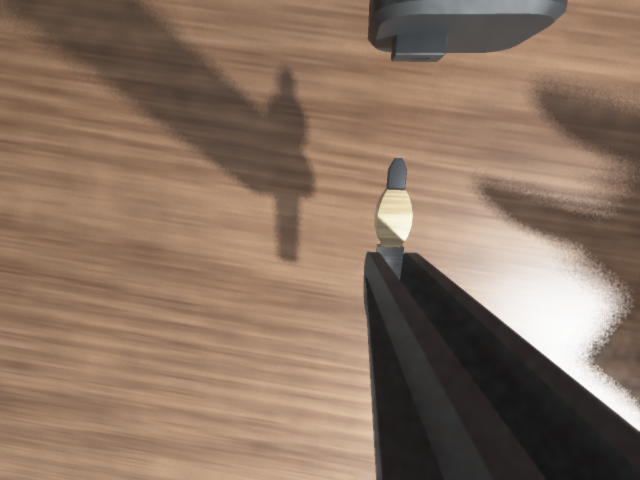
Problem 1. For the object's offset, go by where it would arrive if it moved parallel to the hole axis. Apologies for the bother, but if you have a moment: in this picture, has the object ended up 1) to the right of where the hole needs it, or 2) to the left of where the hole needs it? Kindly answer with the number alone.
2
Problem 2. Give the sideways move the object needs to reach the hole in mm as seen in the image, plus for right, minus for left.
+3.0 mm
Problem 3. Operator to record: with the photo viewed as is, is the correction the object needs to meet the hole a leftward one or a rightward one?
Rightward
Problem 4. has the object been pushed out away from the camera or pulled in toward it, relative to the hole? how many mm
pushed out away from the camera, 5.4 mm
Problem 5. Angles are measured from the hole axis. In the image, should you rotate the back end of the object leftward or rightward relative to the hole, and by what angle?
Rightward, 2°
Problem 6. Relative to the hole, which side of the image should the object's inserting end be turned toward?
Left
